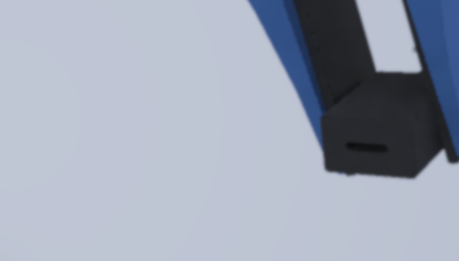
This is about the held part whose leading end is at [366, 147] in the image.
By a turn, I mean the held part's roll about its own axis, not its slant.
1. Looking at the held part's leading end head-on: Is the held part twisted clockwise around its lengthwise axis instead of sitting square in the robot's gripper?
Yes
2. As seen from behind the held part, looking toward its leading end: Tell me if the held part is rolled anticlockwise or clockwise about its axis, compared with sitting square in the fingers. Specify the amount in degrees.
12.2 deg anticlockwise
